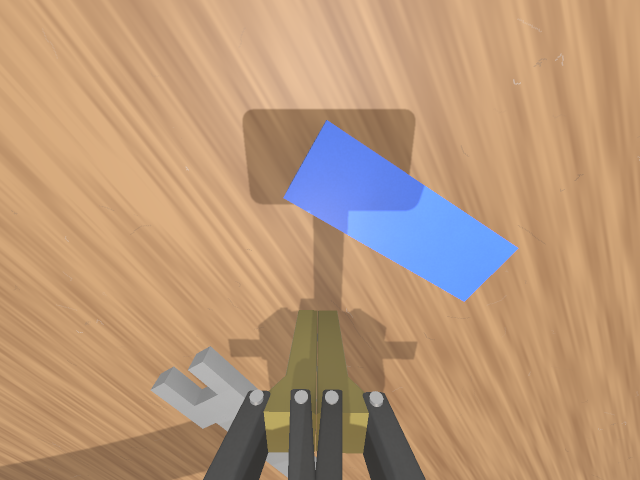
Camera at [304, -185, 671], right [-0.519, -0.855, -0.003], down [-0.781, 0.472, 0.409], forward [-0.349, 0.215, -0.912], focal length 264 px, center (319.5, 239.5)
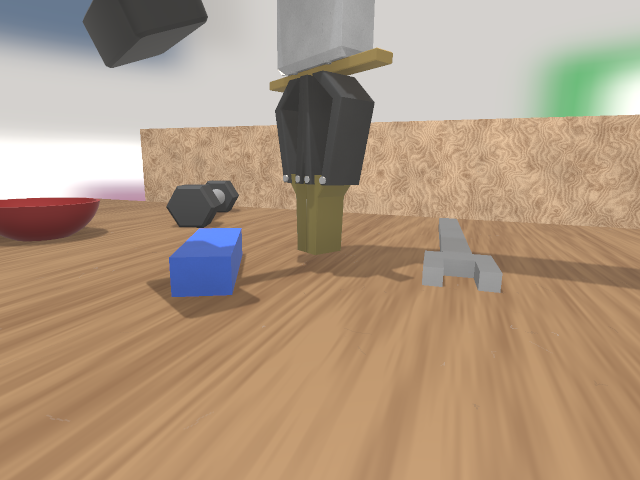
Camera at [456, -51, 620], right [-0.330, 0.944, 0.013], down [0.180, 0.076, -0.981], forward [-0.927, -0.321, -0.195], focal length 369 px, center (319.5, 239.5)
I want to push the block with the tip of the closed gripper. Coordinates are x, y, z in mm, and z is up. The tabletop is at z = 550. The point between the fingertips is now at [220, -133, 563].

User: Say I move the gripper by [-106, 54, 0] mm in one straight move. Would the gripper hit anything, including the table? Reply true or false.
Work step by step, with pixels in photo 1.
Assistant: Path of the gripper's tip: [317, 327] to [330, 457]
Height above the table: 13 mm to 13 mm
Nothing is in the way.
Answer: false

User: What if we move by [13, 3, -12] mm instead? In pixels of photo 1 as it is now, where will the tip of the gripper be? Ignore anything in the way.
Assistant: [301, 298]
